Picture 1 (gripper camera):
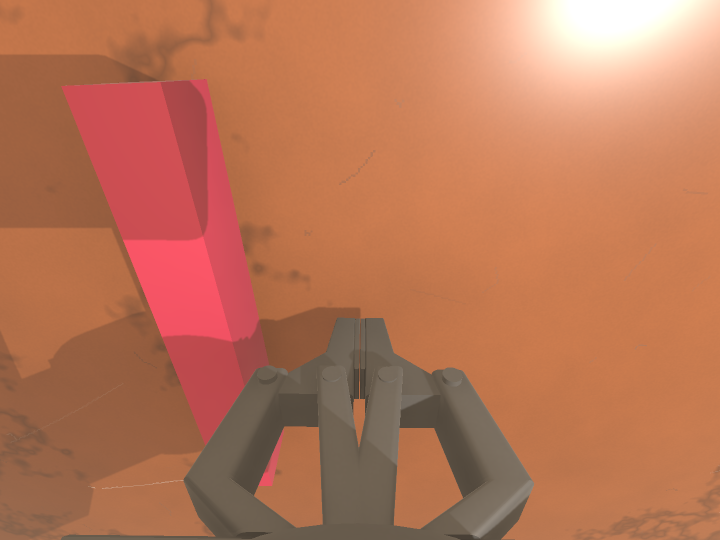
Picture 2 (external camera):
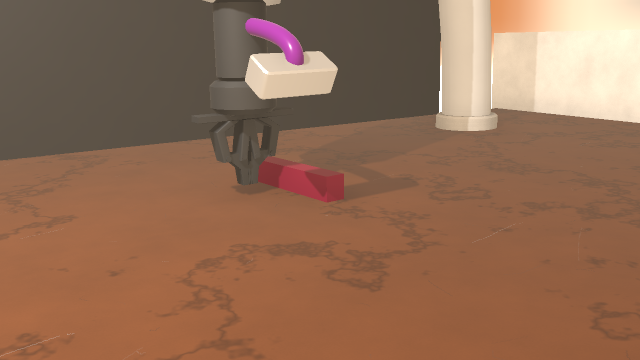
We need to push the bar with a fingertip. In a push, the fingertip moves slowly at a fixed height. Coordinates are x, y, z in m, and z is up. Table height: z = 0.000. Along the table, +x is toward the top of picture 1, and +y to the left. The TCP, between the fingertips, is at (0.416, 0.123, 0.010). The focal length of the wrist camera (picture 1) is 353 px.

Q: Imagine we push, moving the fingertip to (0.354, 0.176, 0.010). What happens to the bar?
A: It slides, and turns clockwise by about 20° (seen from above).
